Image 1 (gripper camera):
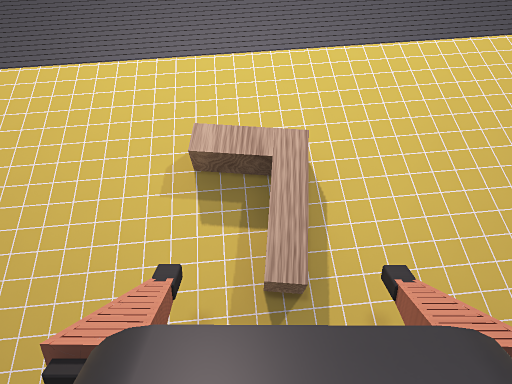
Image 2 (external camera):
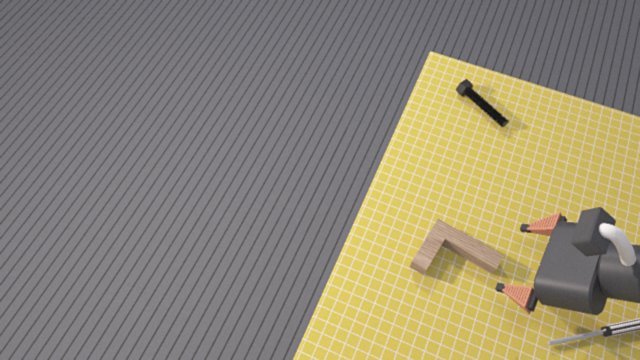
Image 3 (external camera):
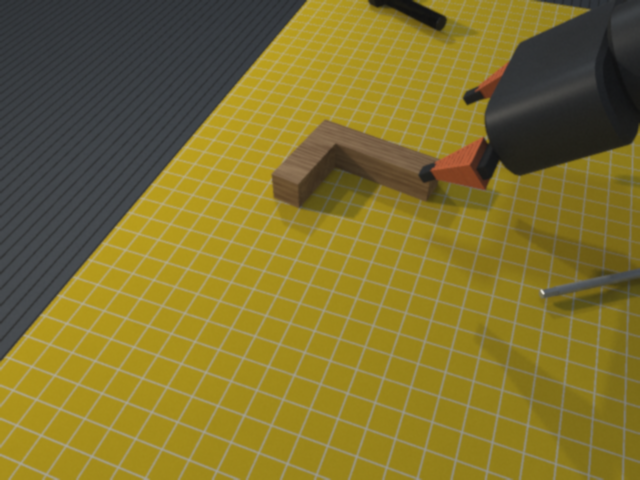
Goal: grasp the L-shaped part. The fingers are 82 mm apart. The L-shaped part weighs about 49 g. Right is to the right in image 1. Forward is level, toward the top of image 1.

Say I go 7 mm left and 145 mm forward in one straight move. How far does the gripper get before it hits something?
All the way
